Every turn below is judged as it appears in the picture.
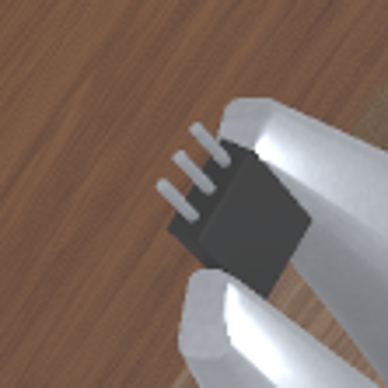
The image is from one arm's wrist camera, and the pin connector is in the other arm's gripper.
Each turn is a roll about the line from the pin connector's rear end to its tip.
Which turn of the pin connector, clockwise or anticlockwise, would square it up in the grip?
Anticlockwise
